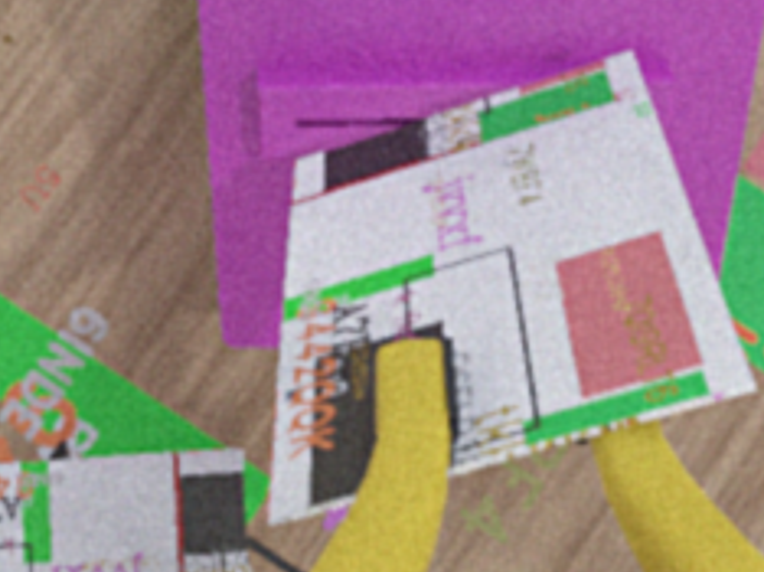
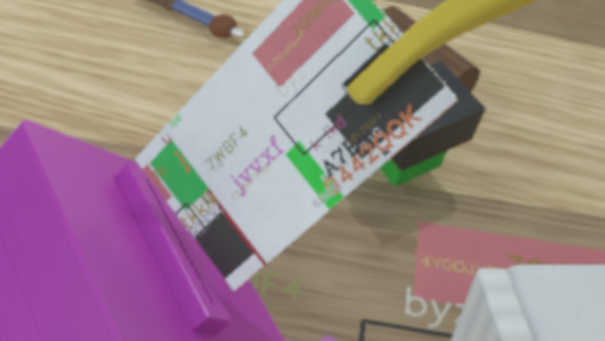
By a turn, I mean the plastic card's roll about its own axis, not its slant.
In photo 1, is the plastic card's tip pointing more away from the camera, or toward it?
away
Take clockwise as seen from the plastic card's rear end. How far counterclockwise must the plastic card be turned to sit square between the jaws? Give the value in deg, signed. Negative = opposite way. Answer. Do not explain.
-20
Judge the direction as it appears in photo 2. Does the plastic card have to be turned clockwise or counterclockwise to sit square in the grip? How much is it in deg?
20° clockwise
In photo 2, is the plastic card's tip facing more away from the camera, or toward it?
away
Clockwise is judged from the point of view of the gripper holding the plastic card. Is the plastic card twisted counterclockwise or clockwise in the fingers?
counterclockwise
